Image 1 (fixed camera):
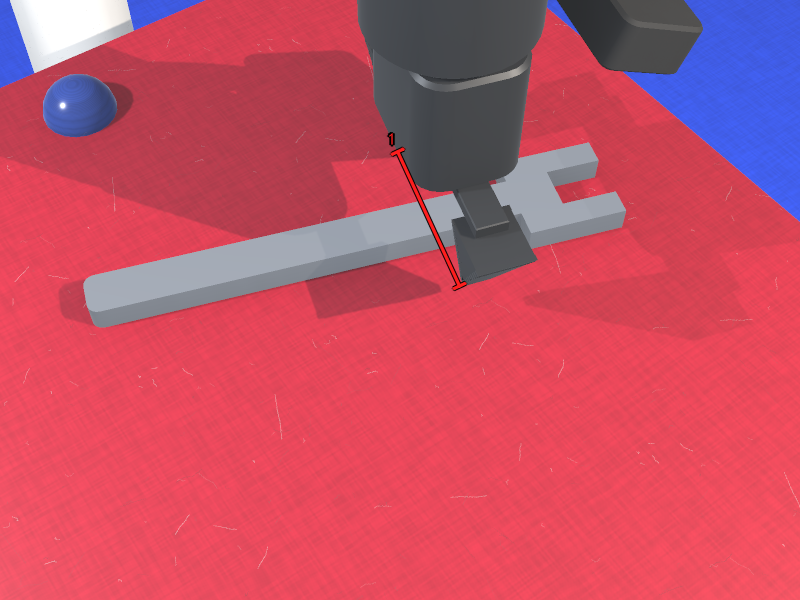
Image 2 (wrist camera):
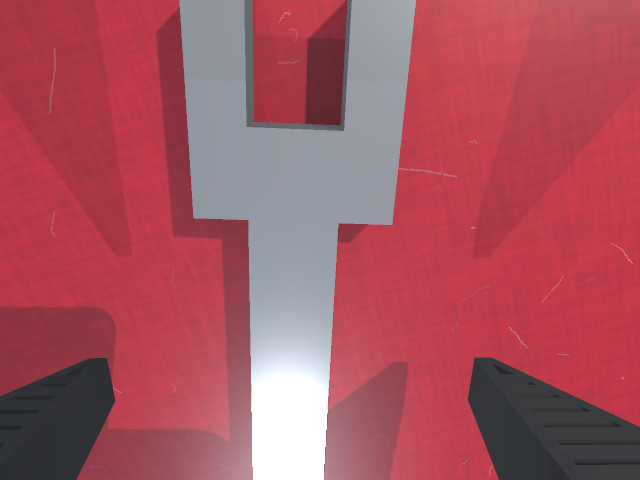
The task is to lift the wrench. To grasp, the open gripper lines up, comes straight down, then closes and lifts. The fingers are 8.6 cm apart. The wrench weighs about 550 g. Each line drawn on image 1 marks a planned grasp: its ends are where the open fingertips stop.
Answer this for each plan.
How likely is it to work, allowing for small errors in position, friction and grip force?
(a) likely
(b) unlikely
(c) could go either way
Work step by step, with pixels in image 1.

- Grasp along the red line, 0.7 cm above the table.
Open fingertips: (397, 151) and (459, 285)
Way in: clear.
The fingers overlap it by 0.5 cm from their tips.
Width at the pads: 2.0 cm
Once gripped, the pads press on it head-on.
Weight: about 550 g
Center of mass: (381, 235), 2.4 cm horizontally from the middle of where it's gripped
The pads can hold that.
Answer: a
